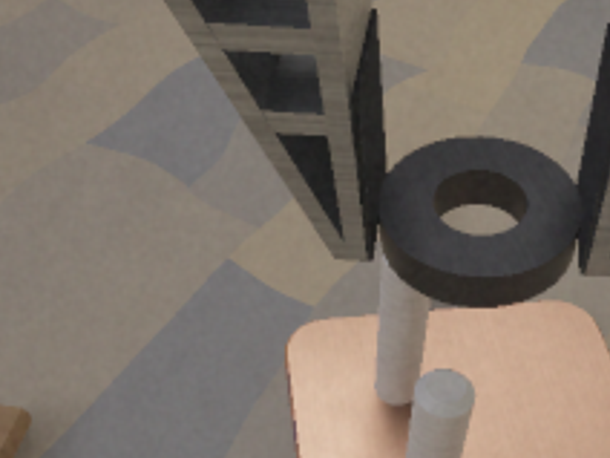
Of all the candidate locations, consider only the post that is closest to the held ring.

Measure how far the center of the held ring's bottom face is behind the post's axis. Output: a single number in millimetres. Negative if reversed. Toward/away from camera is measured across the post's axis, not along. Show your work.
Lower end at (478, 235), post at (446, 386)
Gap along the axis ≈ 31.6 mm
Pushed straight on, it lands at (450, 386)
Its miss has a component of 0.5 px away from the viewer
Scale that way ≈ 4.97 px/mm
Offset = 0.5 / 4.97 = 0.1 mm
Answer: 0.1
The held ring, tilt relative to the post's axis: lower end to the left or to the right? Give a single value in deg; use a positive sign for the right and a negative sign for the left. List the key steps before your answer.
Lower end at (478, 235)
10 mm back along its center line: (482, 172)
If it were straight, that would be at (490, 170)
The difference has a component of 7.7 px to the left
At about 8.62 px/mm, that's 7.7 / 8.62 = 0.9 mm
Its rear end leans asin(0.9 / 10) = 5° that way, so its lower end points to the right
Answer: 5
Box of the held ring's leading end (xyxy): [381, 171, 575, 309]
